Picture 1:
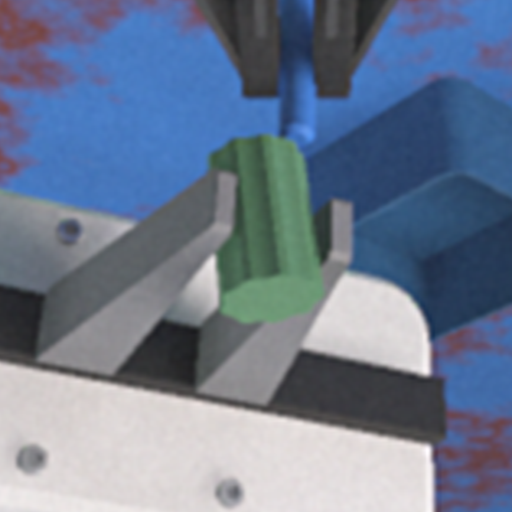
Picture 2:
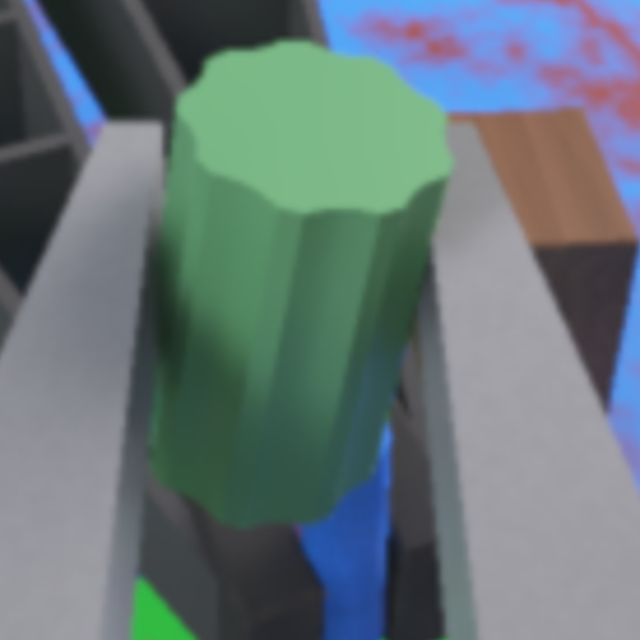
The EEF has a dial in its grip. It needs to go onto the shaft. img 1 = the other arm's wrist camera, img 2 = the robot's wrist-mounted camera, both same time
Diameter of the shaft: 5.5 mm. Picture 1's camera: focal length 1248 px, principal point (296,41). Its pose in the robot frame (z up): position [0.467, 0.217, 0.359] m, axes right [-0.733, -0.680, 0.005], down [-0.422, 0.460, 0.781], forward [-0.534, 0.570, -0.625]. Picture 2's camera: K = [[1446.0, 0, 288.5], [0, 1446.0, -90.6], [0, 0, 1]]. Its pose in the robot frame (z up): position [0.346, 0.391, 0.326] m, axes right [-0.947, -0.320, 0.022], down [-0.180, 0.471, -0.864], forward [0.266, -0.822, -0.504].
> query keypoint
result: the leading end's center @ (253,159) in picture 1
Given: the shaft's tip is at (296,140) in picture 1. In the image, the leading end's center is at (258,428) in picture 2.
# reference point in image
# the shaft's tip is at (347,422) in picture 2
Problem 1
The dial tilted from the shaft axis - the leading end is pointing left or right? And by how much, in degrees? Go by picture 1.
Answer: left, 7°
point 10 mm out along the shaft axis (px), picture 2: (350,301)
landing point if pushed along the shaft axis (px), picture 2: (258,463)
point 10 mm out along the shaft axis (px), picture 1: (296,196)
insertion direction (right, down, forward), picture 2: [0.00, 0.88, 0.47]
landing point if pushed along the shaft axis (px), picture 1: (254,143)
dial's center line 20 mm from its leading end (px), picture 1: (269,281)
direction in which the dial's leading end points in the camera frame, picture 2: [-0.14, 0.87, 0.48]

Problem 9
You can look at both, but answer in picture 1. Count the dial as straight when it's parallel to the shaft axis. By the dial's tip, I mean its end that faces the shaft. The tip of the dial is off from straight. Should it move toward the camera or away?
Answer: away

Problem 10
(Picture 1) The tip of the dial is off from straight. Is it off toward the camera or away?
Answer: toward
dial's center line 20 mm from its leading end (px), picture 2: (308,165)

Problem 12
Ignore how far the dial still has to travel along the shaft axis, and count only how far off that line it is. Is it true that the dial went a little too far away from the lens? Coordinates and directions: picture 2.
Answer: No
